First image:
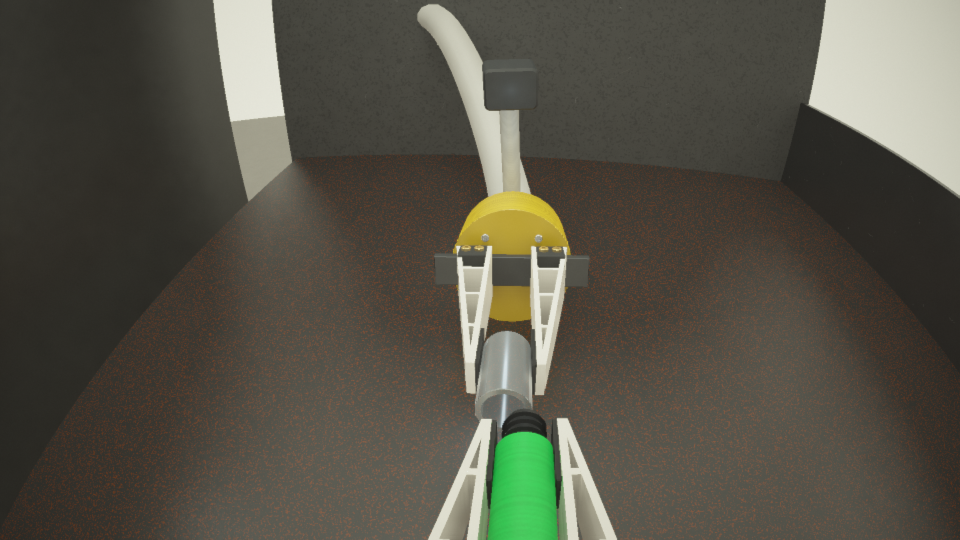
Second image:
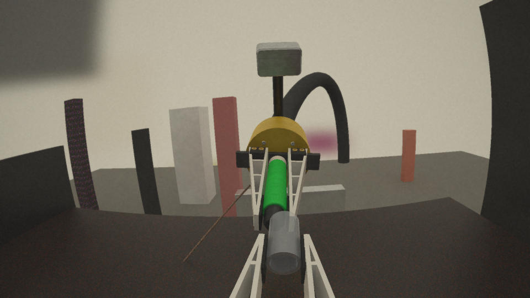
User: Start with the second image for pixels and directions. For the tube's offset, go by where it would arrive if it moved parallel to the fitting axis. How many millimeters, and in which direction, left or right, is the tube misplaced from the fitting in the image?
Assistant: 7.8 mm, right
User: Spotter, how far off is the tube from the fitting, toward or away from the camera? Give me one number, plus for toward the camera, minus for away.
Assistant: +4.1 mm
